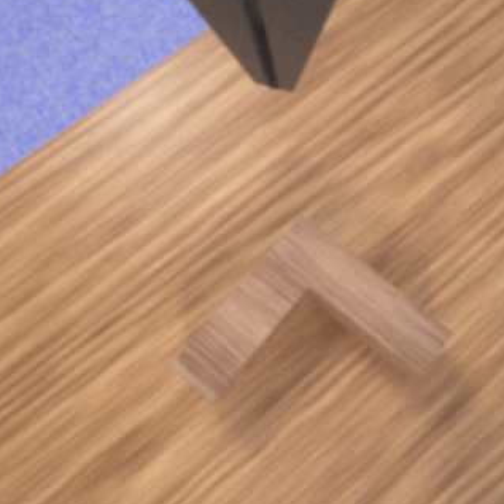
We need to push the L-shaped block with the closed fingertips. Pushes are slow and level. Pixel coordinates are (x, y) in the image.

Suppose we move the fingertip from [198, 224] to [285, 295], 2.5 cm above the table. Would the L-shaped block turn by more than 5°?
No
